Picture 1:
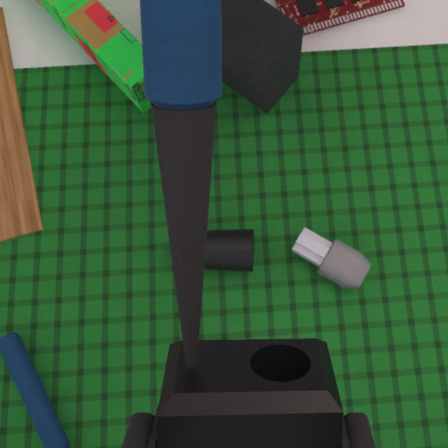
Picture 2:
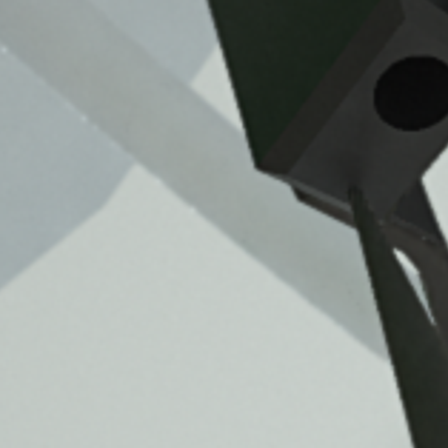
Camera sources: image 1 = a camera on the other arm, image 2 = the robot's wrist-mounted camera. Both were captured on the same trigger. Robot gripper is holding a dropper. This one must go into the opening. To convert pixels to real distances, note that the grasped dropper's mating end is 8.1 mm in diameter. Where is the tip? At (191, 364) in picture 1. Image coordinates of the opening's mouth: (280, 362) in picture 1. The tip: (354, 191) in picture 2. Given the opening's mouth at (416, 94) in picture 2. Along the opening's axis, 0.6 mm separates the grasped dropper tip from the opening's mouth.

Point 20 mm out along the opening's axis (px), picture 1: (284, 239)
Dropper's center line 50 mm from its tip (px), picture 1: (181, 15)
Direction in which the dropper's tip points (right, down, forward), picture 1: [-0.02, 0.94, 0.33]
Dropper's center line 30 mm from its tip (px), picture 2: (435, 398)
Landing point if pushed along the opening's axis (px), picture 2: (353, 187)
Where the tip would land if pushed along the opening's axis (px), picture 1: (191, 368)

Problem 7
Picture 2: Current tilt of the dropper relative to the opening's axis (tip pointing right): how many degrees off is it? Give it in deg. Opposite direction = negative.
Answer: -1.2

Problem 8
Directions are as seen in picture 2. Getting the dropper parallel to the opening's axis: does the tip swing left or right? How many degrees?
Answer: Right, 1.2°

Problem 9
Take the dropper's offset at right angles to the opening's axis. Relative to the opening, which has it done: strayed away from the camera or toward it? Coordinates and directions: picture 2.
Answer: away

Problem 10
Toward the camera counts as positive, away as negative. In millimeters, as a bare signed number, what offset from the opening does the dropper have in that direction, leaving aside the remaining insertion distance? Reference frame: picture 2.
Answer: -8.6

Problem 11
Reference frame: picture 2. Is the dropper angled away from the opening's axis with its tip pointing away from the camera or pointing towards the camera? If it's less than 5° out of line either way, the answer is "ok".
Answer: ok

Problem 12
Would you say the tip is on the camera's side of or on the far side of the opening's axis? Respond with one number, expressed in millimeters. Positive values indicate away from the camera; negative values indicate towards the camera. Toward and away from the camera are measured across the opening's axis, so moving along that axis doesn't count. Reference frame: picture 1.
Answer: -1.2
